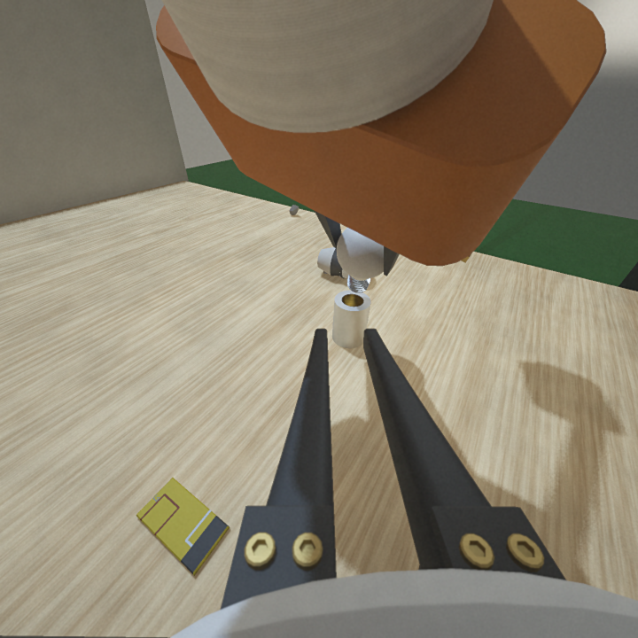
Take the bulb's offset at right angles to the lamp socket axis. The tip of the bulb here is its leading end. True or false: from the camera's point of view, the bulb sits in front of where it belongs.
False

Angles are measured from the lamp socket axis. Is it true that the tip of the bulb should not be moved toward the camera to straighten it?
No

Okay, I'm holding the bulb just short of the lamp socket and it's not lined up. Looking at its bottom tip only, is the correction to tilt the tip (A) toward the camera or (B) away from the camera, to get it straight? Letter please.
A

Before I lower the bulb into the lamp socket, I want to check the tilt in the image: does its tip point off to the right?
No

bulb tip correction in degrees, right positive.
3

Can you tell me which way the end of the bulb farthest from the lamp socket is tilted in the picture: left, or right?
Right

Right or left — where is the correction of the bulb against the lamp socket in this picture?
Left
